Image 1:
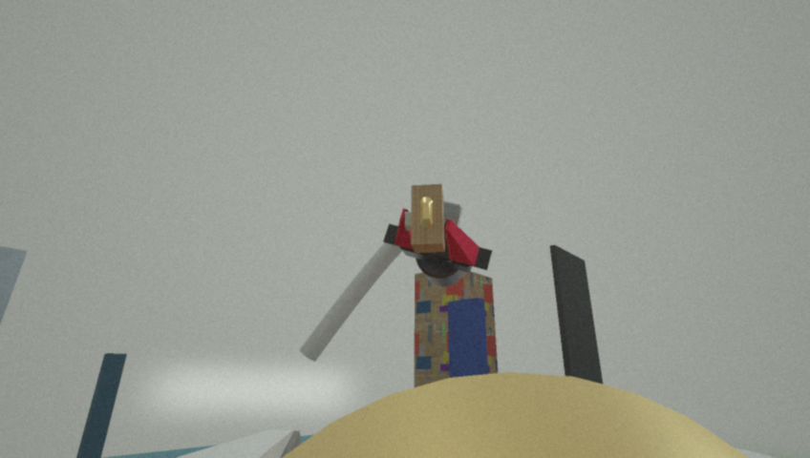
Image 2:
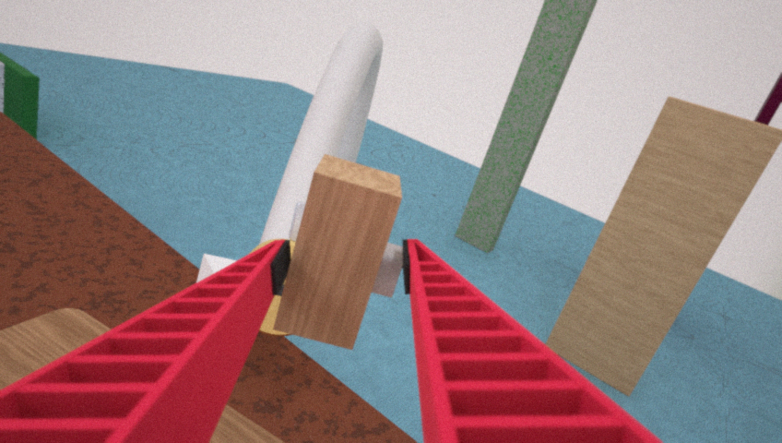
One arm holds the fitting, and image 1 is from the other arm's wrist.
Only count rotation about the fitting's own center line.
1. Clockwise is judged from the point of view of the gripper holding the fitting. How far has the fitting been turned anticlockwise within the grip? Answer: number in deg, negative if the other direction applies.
-17

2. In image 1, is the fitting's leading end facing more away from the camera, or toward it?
toward

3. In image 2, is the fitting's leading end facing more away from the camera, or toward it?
away
